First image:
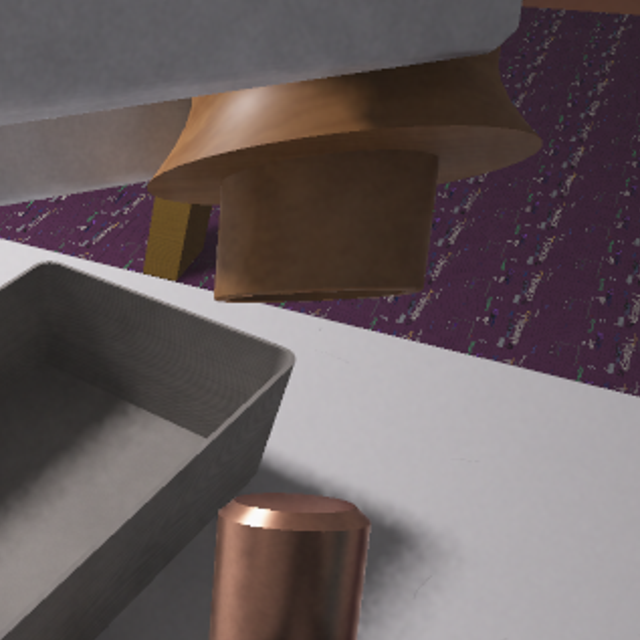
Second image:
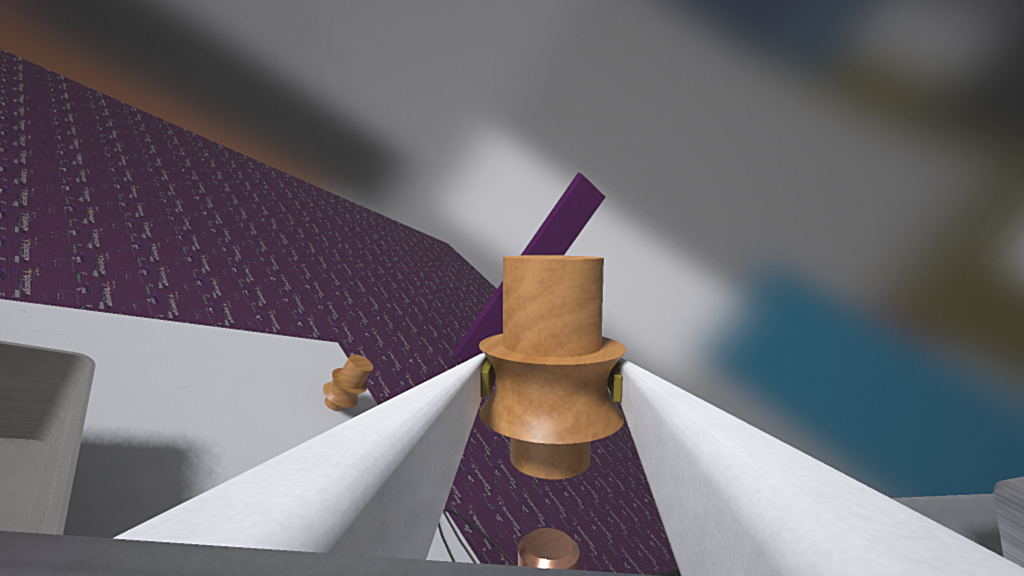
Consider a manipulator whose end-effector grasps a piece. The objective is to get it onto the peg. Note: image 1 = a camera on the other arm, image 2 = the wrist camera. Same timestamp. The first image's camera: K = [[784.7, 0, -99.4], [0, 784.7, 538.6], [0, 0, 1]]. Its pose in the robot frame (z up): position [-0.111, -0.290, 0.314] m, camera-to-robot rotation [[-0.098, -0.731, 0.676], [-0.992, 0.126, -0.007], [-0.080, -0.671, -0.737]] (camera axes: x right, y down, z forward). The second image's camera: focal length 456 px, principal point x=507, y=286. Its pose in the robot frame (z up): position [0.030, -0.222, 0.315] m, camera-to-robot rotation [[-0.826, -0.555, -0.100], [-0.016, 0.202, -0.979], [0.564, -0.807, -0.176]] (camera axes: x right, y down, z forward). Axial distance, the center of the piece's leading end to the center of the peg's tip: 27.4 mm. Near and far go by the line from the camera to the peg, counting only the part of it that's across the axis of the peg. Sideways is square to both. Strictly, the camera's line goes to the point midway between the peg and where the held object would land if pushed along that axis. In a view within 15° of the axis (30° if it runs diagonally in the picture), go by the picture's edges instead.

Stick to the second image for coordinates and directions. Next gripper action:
It's lined up and straight, so guide it straight on.

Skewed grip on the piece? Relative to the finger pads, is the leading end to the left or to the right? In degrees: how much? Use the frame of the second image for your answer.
0.0°
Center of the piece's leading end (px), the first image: x=312, y=296
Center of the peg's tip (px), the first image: x=293, y=502
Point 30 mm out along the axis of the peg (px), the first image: x=314, y=275
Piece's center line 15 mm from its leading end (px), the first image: x=324, y=173
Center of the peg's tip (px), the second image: x=548, y=543
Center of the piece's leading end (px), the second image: x=549, y=459
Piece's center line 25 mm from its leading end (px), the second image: x=551, y=379
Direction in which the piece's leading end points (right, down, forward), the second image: [-0.01, 0.99, 0.10]
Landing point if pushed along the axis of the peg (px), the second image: x=548, y=543
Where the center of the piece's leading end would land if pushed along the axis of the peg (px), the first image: x=293, y=502
